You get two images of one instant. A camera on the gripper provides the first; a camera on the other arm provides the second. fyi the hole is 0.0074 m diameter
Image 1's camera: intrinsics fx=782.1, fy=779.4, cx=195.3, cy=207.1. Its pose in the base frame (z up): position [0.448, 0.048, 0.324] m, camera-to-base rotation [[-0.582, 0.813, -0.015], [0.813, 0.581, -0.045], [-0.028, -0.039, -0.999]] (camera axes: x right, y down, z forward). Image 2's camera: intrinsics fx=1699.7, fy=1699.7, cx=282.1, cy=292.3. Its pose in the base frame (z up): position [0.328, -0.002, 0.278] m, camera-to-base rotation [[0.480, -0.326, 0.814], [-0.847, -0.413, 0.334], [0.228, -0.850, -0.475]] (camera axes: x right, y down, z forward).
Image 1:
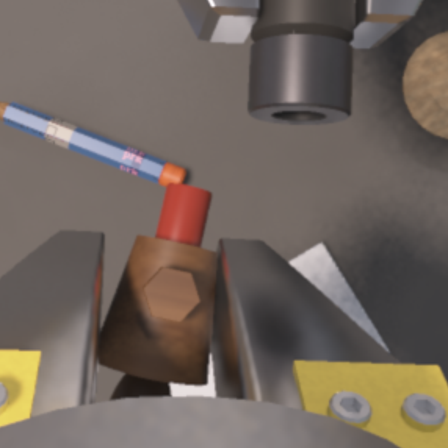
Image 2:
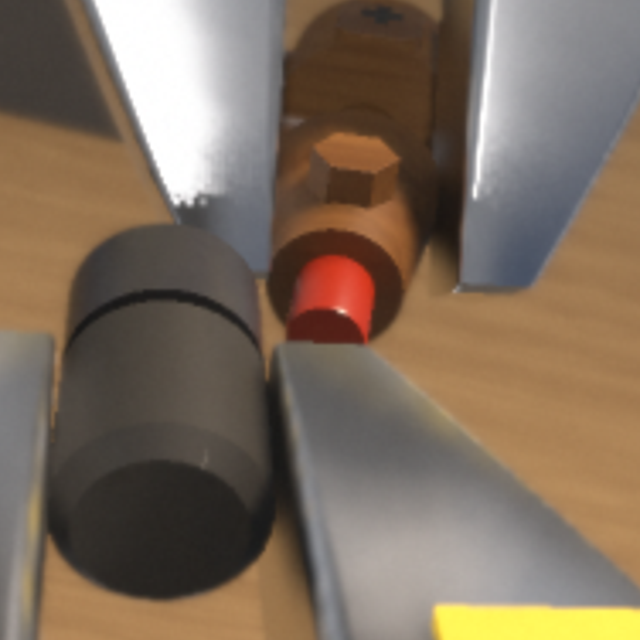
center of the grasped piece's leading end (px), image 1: (190, 188)
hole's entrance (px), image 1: (298, 116)
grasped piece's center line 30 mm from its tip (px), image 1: (145, 387)
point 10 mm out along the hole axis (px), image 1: (296, 186)
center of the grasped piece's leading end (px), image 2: (324, 341)
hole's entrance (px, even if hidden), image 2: (164, 303)
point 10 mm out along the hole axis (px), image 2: (165, 237)
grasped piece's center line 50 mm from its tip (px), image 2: (370, 98)
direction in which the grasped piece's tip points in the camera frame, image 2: [-0.12, 0.51, -0.85]
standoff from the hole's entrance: 10.2 mm
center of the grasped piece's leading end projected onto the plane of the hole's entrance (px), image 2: (333, 412)
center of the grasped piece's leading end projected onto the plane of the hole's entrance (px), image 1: (193, 121)
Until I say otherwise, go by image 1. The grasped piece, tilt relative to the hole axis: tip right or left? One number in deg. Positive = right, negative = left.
+10
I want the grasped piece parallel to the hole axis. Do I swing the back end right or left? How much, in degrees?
right, 10 degrees
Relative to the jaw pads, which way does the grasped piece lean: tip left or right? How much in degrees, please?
right, 10 degrees
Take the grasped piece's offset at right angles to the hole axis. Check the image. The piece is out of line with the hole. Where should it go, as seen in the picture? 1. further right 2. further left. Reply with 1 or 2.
1
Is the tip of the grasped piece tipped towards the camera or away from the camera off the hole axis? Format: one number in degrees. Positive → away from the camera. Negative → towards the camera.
+1
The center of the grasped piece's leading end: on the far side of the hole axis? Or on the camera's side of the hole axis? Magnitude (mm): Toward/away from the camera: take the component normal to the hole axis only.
far side, 6.9 mm
